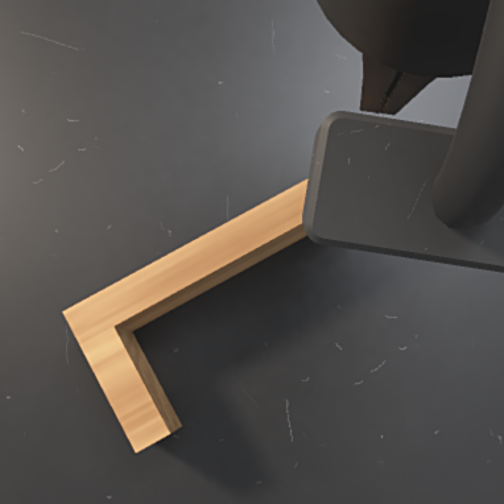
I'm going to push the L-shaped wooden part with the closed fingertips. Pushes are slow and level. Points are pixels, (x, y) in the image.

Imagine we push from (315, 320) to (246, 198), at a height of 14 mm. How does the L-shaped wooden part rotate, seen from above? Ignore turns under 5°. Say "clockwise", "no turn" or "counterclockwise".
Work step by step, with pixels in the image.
In the image, it goes mostly up.
The center of mass is at (203, 286).
The push's line passes right of the center of mass.
Pushing up, right of the center of mass, turns it counterclockwise.
Answer: counterclockwise
